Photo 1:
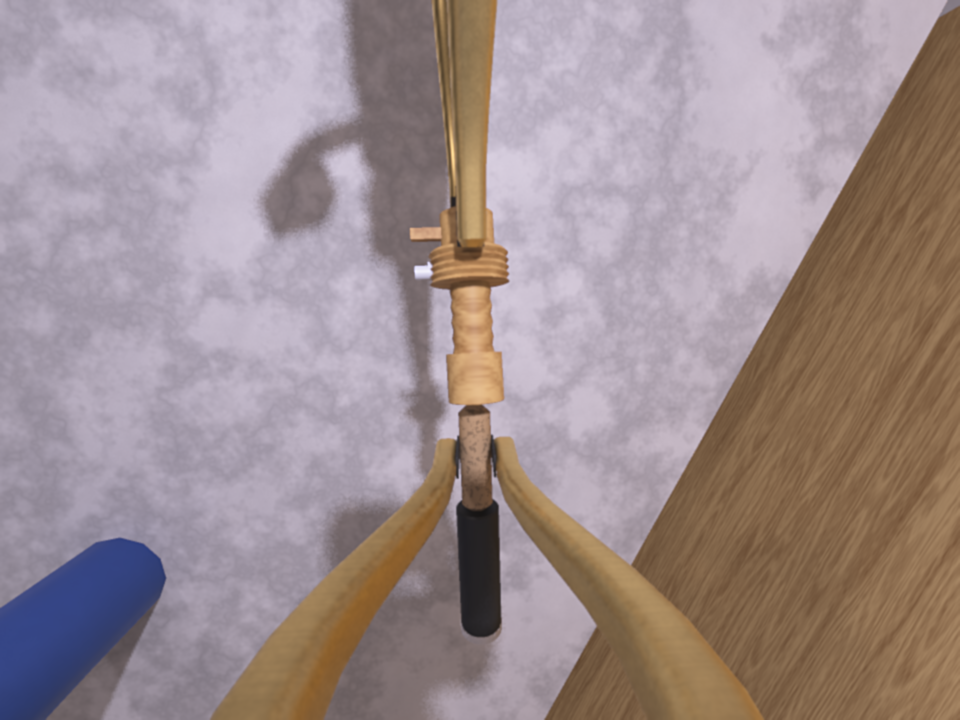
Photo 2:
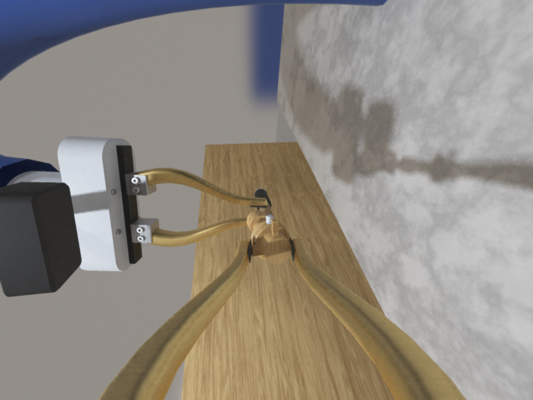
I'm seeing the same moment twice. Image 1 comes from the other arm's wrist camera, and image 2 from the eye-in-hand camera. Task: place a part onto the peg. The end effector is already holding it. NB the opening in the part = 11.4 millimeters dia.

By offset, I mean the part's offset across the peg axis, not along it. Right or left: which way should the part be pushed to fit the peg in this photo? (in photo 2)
It should be pushed to the right.
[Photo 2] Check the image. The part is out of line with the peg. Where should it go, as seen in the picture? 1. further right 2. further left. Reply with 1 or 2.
1
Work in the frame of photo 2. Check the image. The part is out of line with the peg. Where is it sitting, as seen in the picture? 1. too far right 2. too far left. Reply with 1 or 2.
2
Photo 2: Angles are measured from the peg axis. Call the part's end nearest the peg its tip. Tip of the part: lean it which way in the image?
Right
